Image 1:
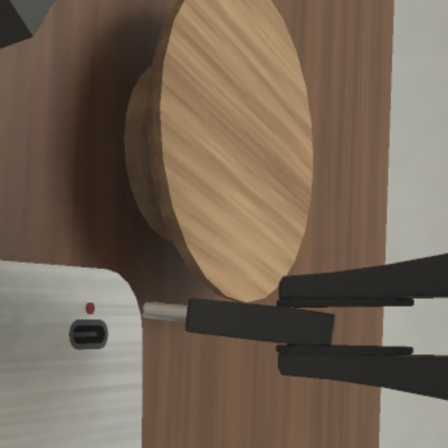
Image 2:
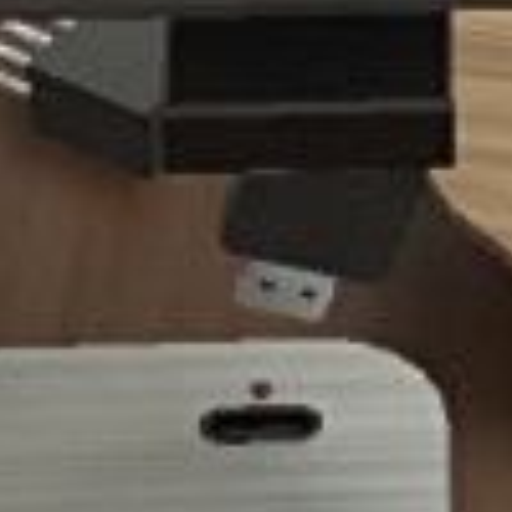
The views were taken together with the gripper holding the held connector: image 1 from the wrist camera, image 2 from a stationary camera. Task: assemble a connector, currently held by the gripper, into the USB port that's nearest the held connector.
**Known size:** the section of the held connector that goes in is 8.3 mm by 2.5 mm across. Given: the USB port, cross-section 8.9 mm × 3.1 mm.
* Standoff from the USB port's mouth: 10.0 mm
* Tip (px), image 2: (276, 304)
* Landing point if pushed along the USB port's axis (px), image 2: (282, 393)
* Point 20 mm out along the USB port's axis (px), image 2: (249, 244)

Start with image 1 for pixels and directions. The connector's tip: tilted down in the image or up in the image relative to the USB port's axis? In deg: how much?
Up, 7°

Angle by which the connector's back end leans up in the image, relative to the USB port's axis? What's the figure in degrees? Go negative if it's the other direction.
-7
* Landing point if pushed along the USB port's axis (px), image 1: (95, 310)
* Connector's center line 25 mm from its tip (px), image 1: (326, 328)
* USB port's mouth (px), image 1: (89, 334)

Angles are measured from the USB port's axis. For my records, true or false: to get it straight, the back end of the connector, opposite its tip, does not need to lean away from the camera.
True

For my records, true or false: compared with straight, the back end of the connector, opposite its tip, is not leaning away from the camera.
False

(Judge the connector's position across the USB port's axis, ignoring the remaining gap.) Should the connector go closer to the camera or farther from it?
Closer

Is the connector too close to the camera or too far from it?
Too far
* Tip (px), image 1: (148, 309)
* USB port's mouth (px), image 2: (260, 424)

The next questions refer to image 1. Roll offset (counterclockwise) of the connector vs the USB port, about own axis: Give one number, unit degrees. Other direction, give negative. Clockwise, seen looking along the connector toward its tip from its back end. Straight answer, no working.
0

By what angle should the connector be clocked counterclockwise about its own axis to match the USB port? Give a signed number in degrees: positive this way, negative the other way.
0
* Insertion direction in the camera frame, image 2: [0.04, 0.71, 0.70]

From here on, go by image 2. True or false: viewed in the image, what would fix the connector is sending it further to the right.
False
